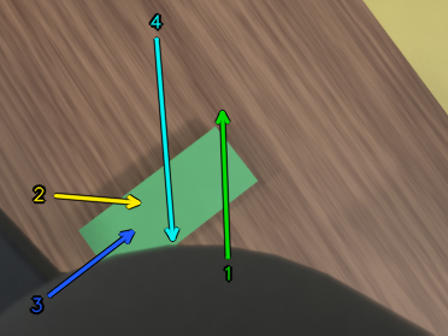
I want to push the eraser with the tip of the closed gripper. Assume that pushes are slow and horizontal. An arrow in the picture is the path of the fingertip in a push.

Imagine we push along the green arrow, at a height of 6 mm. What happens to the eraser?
It slides, and turns counterclockwise by about 40° (seen from above).
